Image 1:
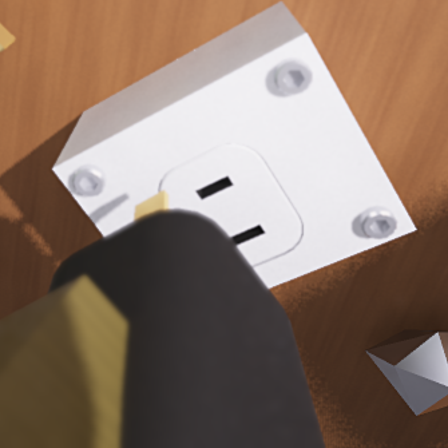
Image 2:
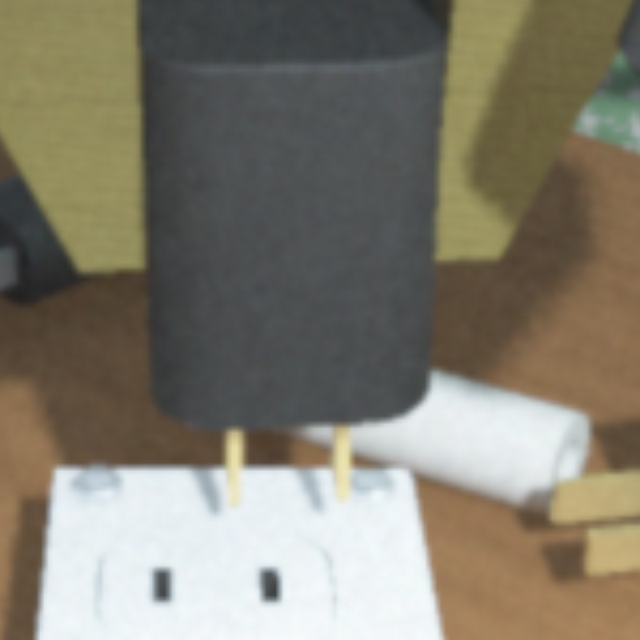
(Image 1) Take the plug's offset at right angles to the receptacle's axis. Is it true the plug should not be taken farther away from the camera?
No
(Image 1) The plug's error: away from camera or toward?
Toward the camera.
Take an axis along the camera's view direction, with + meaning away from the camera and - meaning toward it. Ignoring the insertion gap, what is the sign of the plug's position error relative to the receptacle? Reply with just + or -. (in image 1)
-
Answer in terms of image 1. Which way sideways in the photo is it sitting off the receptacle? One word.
left
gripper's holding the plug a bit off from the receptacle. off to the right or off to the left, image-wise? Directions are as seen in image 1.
to the left
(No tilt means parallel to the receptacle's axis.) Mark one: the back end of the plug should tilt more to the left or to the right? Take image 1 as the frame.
left
